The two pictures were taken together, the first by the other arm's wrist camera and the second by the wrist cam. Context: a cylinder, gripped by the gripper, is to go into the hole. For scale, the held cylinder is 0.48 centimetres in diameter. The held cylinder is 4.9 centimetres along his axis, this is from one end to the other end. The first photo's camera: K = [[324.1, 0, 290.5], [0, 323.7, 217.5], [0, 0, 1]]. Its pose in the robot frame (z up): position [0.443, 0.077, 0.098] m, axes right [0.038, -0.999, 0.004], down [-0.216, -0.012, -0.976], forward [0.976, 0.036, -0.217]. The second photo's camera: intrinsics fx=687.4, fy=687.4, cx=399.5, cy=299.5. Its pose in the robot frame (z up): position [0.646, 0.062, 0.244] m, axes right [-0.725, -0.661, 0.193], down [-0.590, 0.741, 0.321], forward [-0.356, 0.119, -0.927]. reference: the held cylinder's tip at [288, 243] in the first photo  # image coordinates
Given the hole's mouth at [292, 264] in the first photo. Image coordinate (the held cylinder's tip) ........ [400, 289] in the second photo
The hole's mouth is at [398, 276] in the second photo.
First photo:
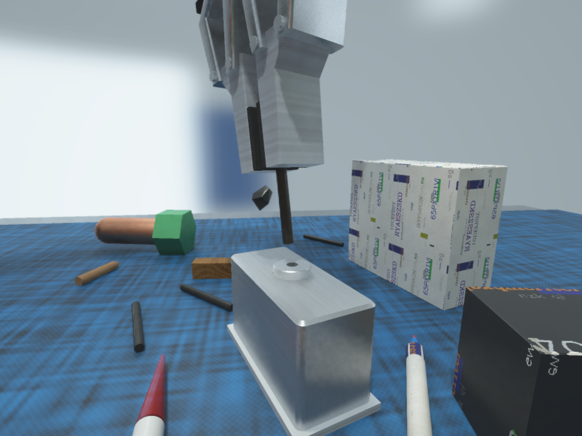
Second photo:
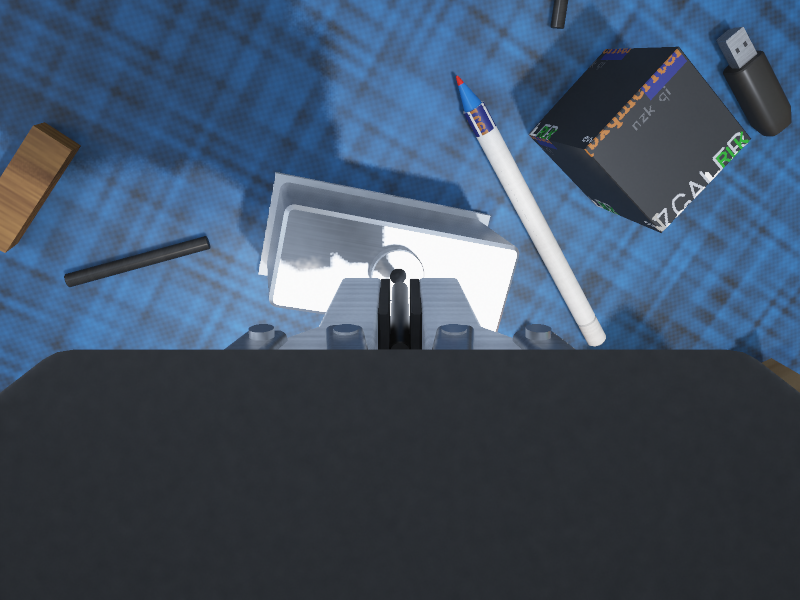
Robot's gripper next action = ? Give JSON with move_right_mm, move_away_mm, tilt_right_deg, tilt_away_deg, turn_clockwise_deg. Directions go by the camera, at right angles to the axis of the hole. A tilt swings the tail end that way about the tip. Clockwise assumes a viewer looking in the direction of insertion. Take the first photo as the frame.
{"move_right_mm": 1.6, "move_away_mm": -0.3, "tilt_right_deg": 6, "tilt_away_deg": -10, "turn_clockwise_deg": 0}

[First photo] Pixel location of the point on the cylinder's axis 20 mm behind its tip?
[283, 197]

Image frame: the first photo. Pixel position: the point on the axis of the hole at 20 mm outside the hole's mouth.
[292, 219]

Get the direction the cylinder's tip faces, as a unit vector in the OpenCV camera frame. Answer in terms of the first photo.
[0.10, 0.99, 0.05]

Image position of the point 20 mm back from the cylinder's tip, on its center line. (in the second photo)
[400, 310]

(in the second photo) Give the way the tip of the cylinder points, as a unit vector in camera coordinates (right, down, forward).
[0.00, -0.30, 0.95]

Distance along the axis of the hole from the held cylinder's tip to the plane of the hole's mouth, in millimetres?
9.4 mm

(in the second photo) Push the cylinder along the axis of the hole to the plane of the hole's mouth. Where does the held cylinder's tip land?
[394, 279]

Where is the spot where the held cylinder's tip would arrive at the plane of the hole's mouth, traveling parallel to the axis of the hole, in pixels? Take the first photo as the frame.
[288, 264]
